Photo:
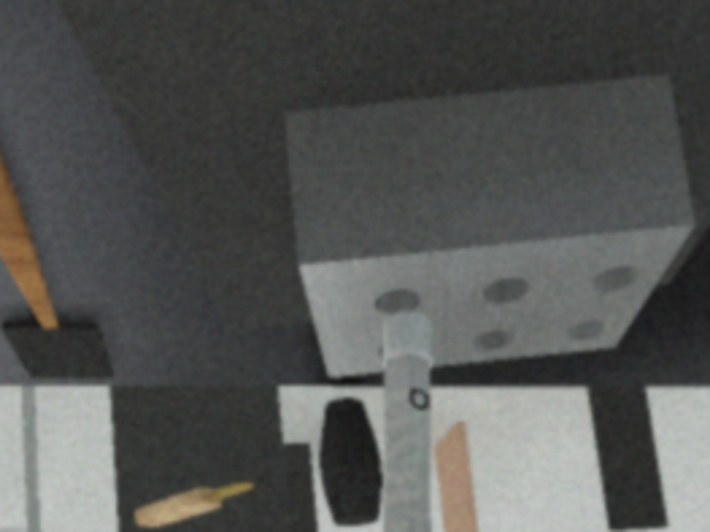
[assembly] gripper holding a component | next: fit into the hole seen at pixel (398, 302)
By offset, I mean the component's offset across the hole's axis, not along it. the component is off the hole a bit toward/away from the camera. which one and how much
toward, 20.5 mm
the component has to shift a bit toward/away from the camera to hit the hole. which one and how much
away, 20.5 mm
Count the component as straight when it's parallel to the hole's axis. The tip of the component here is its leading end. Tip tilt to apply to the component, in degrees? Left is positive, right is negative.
+6°
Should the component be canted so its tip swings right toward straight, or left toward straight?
Left
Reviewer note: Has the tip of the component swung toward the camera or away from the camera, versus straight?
The tip has swung 9° away from the camera.
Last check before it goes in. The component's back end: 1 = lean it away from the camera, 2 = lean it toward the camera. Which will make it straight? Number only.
1
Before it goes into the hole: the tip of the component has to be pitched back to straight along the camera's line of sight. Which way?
Toward the lens
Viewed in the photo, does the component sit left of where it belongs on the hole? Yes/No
No
